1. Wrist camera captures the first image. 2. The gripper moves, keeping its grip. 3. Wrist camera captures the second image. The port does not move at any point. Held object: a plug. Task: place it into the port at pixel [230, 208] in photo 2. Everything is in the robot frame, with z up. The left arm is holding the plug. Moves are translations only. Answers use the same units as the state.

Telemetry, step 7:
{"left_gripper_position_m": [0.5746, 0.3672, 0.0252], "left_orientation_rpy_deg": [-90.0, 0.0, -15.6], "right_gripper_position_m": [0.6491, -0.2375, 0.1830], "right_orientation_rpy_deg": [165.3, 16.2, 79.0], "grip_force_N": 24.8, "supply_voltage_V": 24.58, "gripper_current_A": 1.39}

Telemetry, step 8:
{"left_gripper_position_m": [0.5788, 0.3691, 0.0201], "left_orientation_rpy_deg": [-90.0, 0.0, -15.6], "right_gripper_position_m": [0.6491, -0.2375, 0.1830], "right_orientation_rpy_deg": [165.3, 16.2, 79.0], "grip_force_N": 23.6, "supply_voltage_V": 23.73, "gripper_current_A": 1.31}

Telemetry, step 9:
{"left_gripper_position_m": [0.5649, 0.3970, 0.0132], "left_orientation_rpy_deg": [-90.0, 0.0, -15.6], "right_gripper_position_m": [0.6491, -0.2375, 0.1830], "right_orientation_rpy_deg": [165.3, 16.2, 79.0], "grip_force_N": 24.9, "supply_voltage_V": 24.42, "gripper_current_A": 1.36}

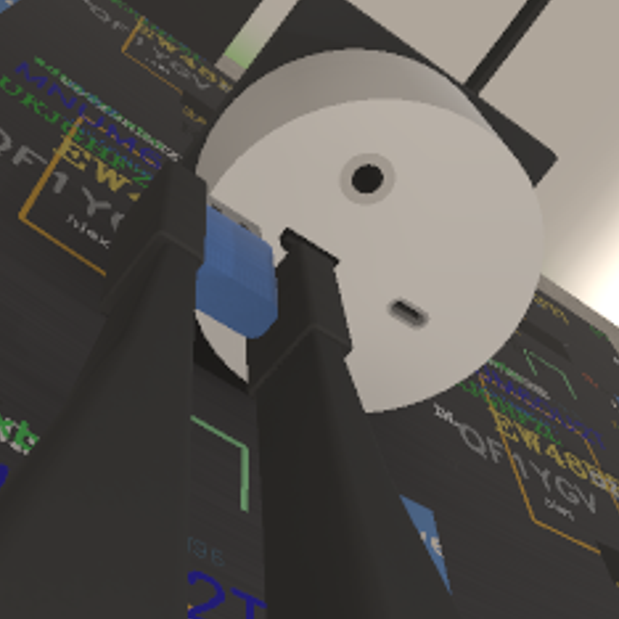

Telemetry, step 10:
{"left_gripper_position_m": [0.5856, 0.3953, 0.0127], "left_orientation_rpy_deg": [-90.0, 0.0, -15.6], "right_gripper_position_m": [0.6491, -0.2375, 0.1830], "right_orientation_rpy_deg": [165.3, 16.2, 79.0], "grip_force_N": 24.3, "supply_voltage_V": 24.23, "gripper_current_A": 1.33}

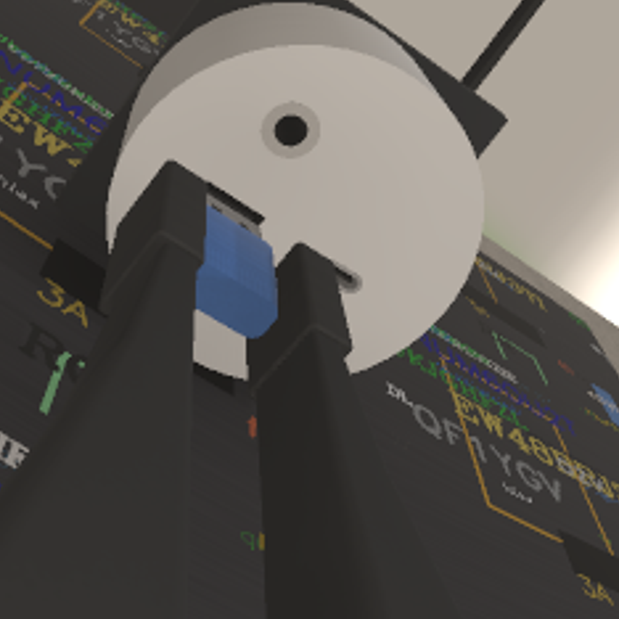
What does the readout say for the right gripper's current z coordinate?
0.1830

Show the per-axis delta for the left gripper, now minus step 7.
[0.0110, 0.0281, -0.0125]

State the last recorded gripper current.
1.33 A

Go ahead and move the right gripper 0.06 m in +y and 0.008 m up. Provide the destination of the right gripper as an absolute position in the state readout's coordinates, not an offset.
[0.6491, -0.1775, 0.1910]
